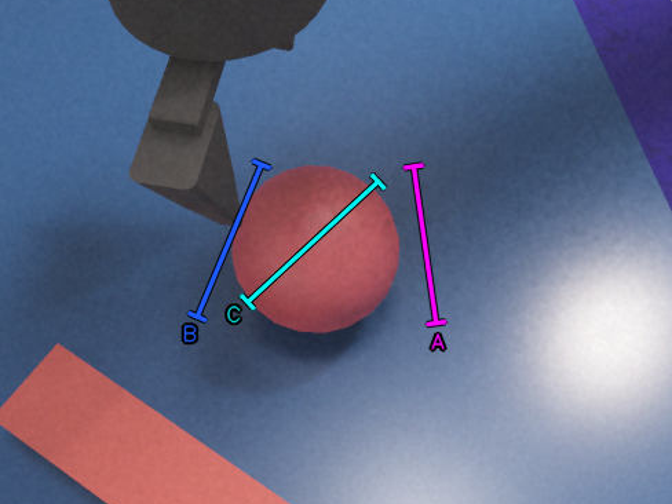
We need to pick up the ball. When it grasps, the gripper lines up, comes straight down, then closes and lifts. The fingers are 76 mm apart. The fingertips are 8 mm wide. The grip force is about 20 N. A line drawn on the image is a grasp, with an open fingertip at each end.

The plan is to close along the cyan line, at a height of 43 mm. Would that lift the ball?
Yes.
